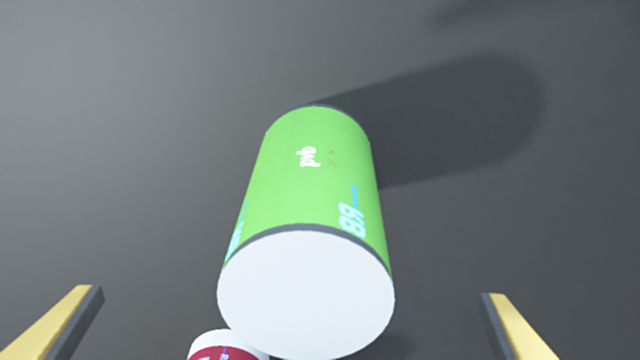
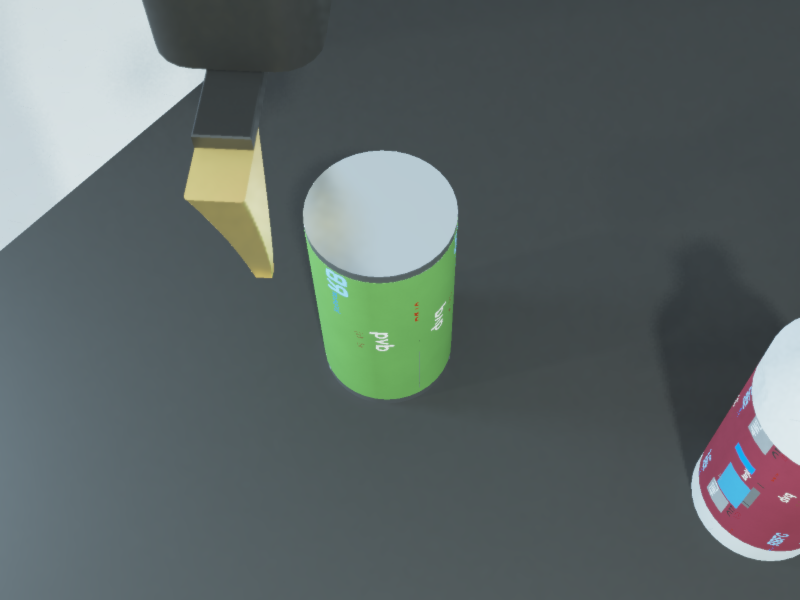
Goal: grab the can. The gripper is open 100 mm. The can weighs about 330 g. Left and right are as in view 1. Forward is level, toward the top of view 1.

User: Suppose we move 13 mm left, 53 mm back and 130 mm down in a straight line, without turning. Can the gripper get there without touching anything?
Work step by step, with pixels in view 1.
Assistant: Path of the gripper's tip: (289, 295) to (289, 200)
Height above the table: 156 mm to 27 mm
After 127 mm, the body of the gripper hits the can at (381, 331).
Answer: No
